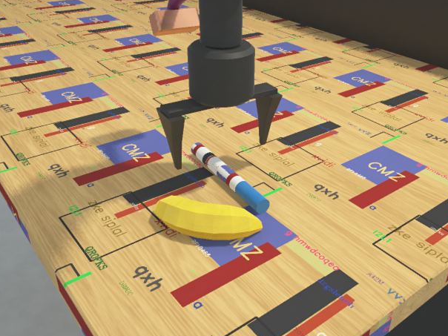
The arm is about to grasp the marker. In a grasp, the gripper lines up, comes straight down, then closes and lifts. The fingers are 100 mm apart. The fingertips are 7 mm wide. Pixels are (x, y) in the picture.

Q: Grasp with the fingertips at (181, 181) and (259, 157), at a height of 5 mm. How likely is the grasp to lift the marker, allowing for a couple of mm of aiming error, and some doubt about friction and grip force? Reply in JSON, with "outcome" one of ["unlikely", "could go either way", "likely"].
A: {"outcome": "likely"}
